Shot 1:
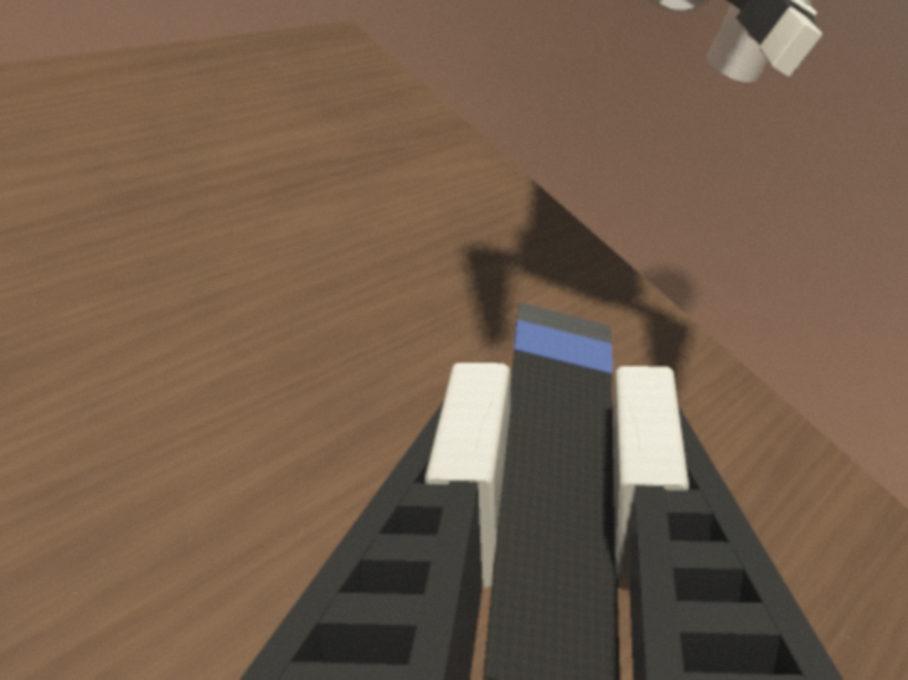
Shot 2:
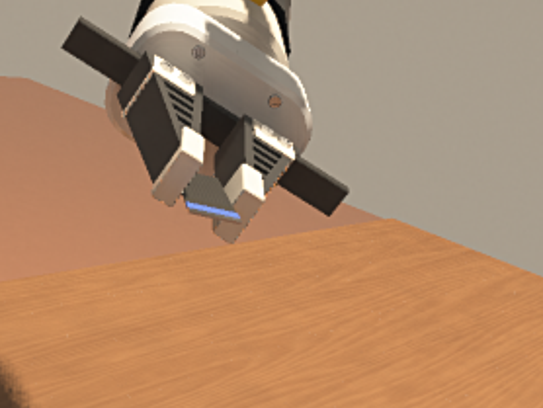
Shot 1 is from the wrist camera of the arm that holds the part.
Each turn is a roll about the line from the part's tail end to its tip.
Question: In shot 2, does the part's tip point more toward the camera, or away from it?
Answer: toward

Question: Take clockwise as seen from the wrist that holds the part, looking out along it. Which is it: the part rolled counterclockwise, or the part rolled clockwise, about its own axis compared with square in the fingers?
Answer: clockwise

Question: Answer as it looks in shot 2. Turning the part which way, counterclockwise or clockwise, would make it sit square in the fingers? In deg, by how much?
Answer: 19° clockwise
